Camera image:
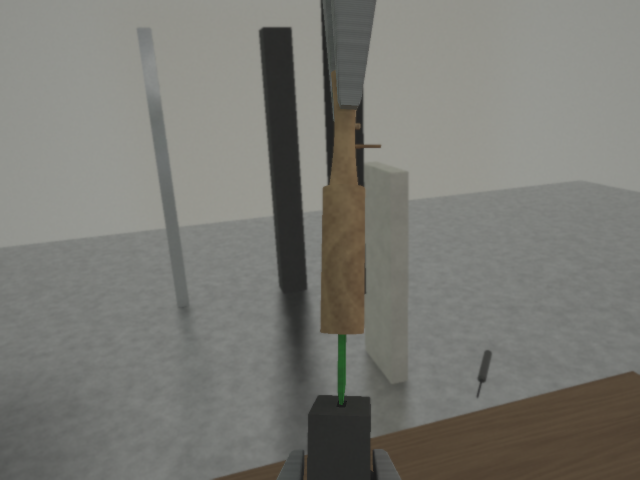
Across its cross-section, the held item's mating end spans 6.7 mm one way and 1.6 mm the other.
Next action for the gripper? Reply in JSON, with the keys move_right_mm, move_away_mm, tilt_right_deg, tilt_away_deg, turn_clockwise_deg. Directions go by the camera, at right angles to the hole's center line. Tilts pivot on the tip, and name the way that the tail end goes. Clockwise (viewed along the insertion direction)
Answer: {"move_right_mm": 0.1, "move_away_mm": 0.1, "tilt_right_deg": 0, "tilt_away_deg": 0, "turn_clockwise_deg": 0}
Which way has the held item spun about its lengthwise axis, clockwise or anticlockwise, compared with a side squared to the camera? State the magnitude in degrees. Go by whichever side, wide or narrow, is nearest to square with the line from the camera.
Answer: clockwise, 3°
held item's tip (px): (341, 403)
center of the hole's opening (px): (341, 403)
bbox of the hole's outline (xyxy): [336, 400, 347, 407]
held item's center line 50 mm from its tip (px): (344, 189)
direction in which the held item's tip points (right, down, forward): [-0.02, 0.99, -0.11]
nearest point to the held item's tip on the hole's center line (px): (341, 403)
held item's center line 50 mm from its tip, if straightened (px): (344, 189)
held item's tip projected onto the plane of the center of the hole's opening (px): (341, 403)
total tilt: 0°
